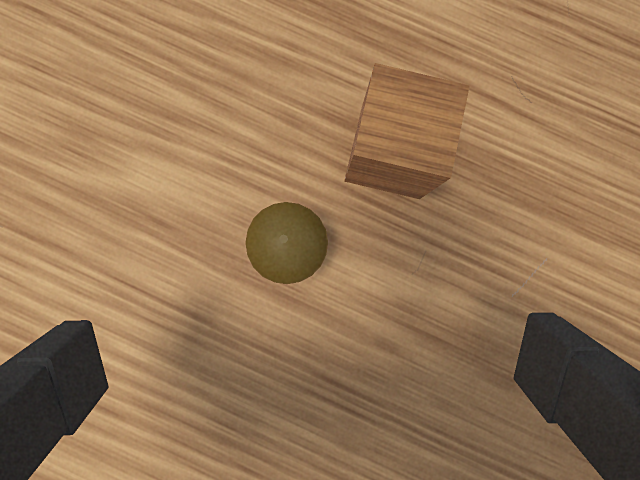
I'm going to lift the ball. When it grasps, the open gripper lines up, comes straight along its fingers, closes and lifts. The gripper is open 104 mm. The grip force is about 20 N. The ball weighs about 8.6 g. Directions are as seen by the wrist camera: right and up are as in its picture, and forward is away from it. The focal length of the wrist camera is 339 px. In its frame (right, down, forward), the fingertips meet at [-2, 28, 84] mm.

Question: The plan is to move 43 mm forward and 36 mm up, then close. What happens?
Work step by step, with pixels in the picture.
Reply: Open fingertips: [175, 219] and [450, 217]
Their height above the table: 14 mm
Way in: clear.
The fingers overlap it by 20 mm from their tips.
Width at the pads: 30 mm
Once gripped, the pads press on it head-on.
Weight: about 8.6 g
Center of mass: [287, 242]
The pads can hold that.
Answer: It's held firmly, and lifts cleanly.

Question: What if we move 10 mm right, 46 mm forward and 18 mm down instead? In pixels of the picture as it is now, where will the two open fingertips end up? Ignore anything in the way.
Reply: [205, 361] and [475, 356]

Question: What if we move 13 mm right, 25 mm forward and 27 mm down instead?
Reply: [191, 412] and [512, 405]
